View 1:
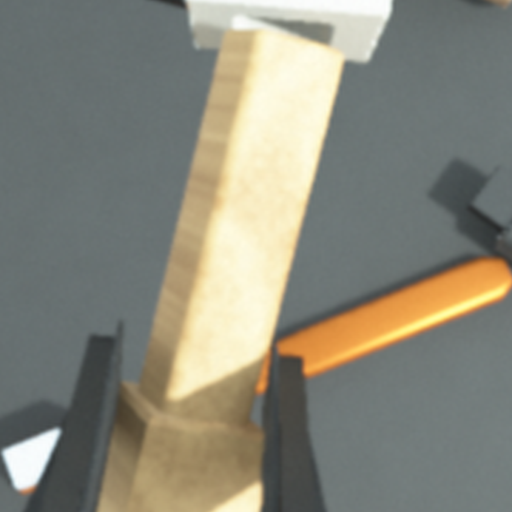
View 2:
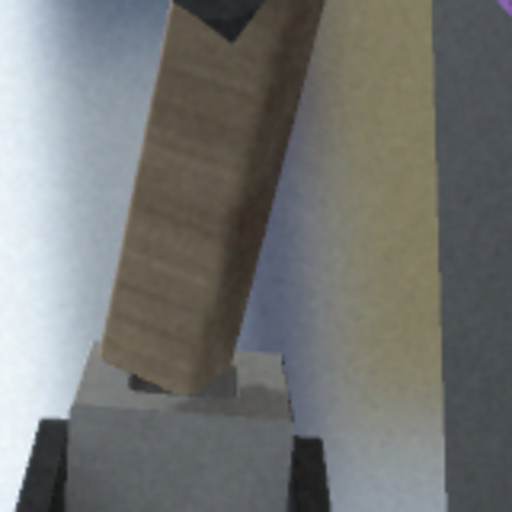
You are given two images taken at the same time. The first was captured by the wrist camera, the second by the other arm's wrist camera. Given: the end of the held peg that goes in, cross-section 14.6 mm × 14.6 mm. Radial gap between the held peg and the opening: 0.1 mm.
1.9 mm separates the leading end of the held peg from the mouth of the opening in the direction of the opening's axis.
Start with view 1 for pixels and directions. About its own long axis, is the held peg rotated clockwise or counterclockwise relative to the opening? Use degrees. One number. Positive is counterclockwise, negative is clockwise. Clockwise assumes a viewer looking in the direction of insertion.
-24

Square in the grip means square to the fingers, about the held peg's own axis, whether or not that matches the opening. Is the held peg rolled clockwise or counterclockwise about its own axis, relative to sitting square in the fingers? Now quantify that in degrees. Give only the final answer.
clockwise, 21°

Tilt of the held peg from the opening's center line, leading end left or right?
right

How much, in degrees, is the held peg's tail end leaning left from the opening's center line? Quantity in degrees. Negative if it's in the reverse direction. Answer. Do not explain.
9

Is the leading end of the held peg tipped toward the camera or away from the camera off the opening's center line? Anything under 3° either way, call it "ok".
toward

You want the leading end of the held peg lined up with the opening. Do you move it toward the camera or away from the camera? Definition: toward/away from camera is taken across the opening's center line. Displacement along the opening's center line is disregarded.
away
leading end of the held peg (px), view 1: (283, 40)
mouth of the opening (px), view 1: (283, 32)
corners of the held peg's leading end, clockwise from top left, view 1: (226, 29), (260, 27), (344, 52), (305, 51)
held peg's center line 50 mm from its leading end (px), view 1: (202, 364)
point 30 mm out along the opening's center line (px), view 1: (263, 231)
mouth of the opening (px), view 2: (184, 377)
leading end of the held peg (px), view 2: (165, 362)
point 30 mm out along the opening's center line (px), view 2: (201, 154)
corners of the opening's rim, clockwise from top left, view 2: (133, 356), (239, 364), (241, 399), (125, 391)
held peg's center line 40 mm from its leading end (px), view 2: (232, 71)
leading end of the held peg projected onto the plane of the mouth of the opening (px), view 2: (164, 375)
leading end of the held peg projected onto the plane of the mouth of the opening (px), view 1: (285, 27)
